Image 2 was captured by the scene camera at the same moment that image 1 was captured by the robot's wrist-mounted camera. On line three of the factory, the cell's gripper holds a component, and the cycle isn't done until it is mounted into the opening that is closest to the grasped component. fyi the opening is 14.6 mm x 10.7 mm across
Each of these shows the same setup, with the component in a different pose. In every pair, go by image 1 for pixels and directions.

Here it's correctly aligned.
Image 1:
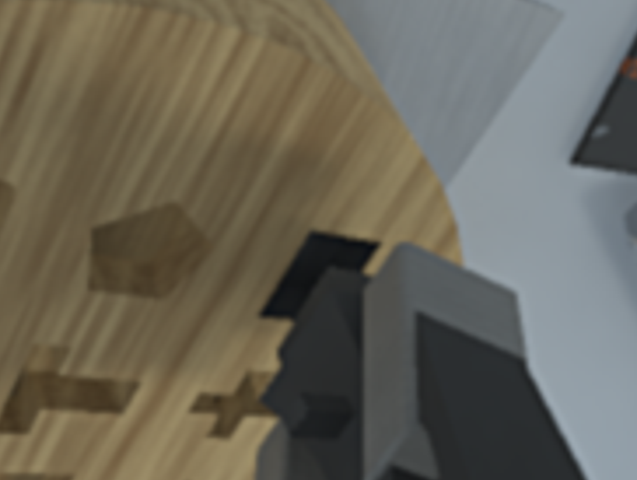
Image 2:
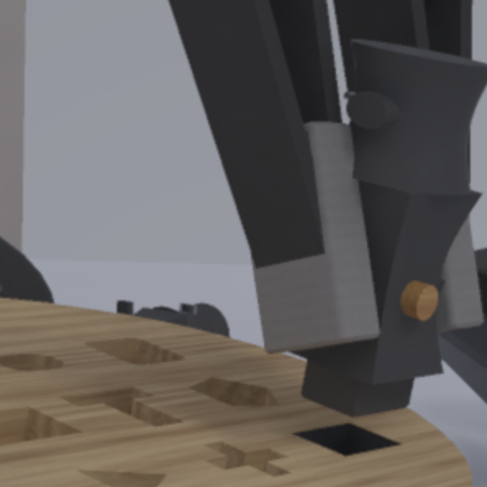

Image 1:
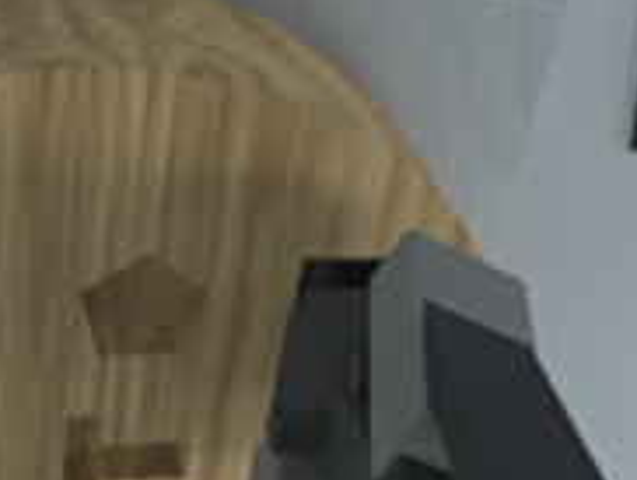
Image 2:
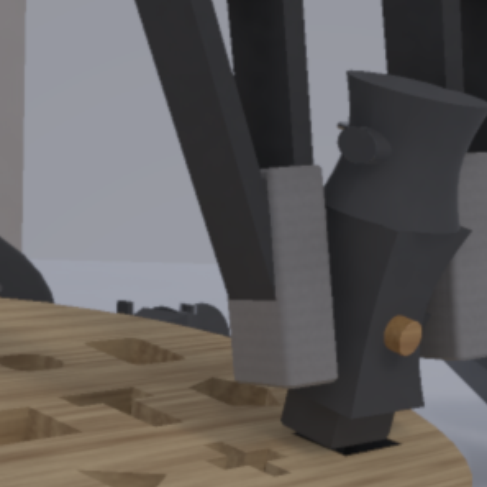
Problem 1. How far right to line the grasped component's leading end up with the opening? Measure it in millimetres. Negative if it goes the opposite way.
2.0
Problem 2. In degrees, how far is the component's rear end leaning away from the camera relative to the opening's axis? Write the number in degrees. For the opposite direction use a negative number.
1
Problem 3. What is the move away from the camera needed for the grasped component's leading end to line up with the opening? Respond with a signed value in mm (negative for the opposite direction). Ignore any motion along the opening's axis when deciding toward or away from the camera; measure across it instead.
-2.3
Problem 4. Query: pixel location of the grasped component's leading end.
(329, 335)
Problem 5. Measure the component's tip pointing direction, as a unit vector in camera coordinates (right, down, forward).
[-0.34, -0.62, 0.71]

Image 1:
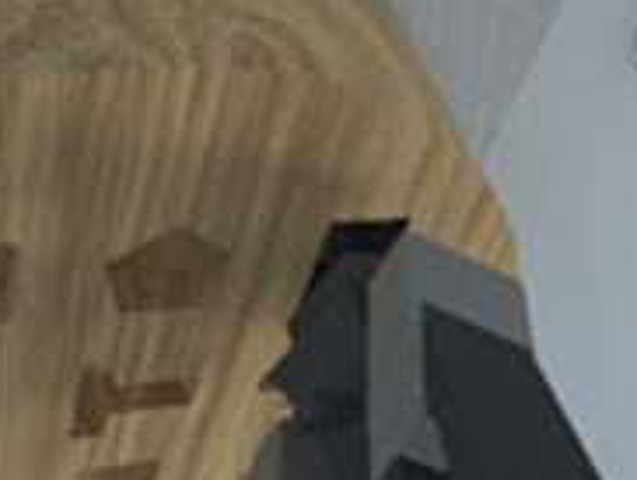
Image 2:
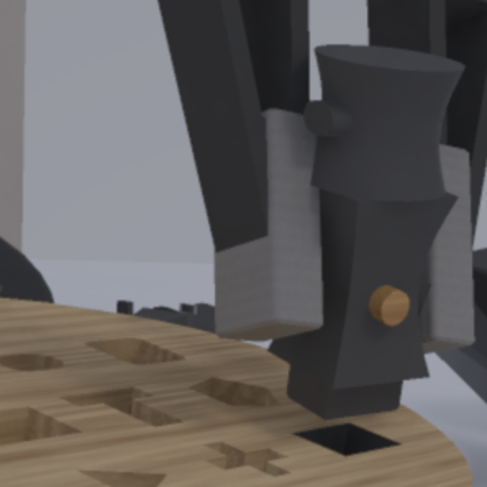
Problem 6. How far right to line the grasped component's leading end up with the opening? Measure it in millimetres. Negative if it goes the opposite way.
1.9
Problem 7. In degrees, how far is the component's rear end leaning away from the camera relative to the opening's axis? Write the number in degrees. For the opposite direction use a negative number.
5
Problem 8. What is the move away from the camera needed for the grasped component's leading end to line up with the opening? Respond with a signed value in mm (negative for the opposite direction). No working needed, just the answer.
1.7
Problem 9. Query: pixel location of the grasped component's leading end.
(349, 290)
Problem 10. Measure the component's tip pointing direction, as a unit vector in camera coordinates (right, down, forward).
[-0.31, -0.85, 0.44]

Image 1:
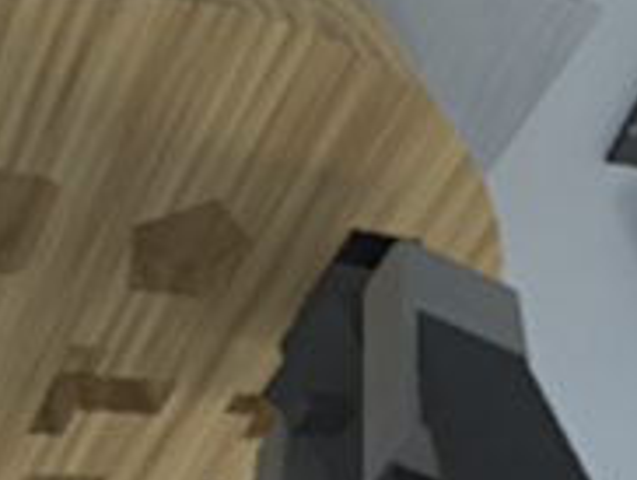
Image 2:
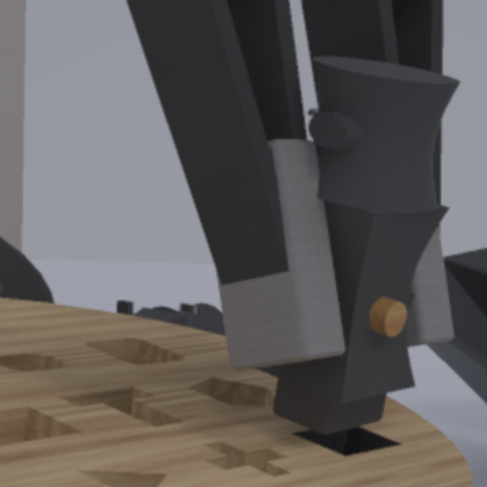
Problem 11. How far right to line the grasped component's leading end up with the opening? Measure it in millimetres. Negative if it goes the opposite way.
3.7
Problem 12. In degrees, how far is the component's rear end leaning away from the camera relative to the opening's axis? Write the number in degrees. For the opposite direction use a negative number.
1
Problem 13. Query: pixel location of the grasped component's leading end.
(339, 308)
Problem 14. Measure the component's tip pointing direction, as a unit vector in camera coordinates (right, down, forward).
[-0.34, -0.76, 0.55]
